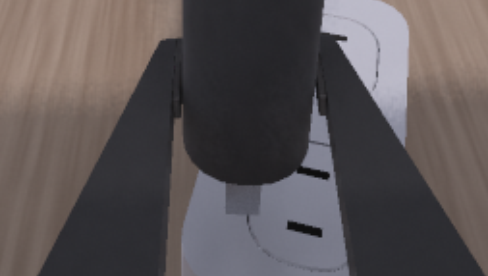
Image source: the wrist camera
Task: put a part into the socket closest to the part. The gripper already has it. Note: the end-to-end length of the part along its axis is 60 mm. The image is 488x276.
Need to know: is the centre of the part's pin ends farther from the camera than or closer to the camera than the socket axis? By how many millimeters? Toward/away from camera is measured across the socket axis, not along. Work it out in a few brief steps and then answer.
Leading end at (241, 182), socket at (308, 199)
Gap along the axis ≈ 6.3 mm
Pushed straight in, it lands at (240, 203)
Its miss has a component of 14.0 px closer to the camera
Scale that way ≈ 4.55 px/mm
Offset = 14.0 / 4.55 = 3.1 mm
So: closer, 3.1 mm
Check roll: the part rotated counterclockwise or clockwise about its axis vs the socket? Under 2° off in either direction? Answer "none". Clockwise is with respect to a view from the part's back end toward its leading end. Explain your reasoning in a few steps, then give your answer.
Across its leading end, its midline runs from (224, 181) to (257, 182)
Matched to the socket, that would run from (225, 178) to (257, 186)
So it's rolled about 13° counterclockwise
So: counterclockwise
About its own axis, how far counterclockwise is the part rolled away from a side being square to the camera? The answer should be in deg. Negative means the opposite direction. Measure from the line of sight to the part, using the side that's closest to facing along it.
4
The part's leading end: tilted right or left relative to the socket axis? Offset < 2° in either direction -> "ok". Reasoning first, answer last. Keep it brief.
Leading end at (241, 182)
30 mm back along its center line: (246, 69)
If it were straight, that would be at (246, 69)
The difference has a component of 0.0 px right
At about 5.72 px/mm, that's 0.0 / 5.72 = 0.0 mm
Its back end leans asin(0.0 / 30) = 0° that way
So: ok
